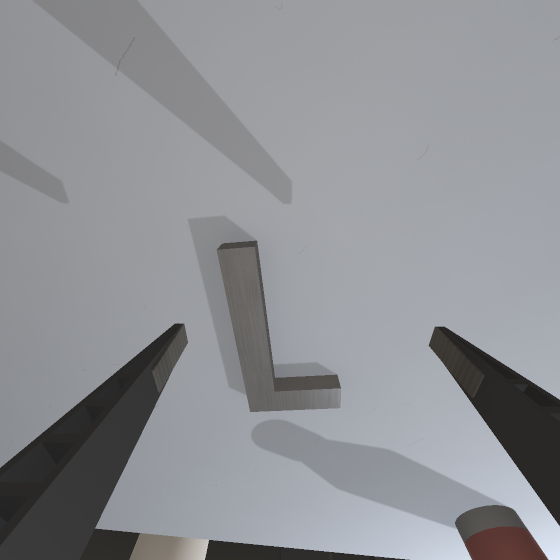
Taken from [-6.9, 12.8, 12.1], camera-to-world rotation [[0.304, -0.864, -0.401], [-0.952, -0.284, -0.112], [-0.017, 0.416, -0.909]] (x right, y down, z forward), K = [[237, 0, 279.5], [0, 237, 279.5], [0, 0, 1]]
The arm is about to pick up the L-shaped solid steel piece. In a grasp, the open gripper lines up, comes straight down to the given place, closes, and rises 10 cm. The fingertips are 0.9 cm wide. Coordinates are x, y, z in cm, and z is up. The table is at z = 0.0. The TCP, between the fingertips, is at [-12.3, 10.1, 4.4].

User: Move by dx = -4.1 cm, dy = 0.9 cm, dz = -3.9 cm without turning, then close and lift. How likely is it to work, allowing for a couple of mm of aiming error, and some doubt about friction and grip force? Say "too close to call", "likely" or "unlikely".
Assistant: likely

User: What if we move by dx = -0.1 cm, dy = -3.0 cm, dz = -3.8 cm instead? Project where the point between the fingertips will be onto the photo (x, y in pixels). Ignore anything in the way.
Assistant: [351, 307]

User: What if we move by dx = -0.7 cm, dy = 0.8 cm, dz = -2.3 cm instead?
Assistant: [283, 312]
